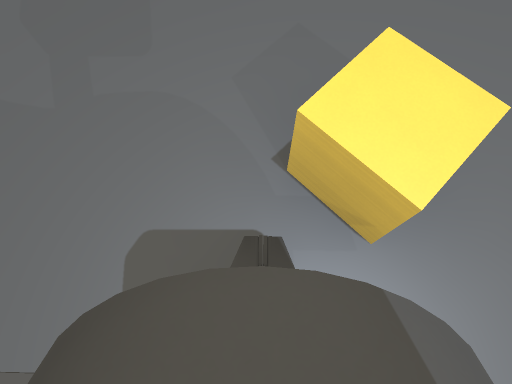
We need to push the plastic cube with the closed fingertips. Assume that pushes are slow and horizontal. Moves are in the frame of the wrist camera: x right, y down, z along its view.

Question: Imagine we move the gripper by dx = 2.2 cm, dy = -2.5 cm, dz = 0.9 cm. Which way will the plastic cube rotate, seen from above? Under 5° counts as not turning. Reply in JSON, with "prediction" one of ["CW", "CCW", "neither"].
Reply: {"prediction": "CW"}

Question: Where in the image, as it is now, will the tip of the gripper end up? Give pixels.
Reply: (327, 164)
